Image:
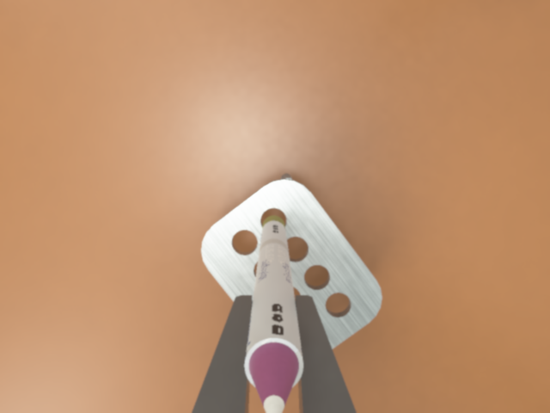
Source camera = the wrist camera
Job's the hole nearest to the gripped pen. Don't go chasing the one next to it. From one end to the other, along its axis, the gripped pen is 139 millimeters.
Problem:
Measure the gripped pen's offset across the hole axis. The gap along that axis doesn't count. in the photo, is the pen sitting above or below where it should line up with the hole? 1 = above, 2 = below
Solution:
2

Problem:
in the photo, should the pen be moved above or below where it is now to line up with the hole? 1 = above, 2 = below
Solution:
1
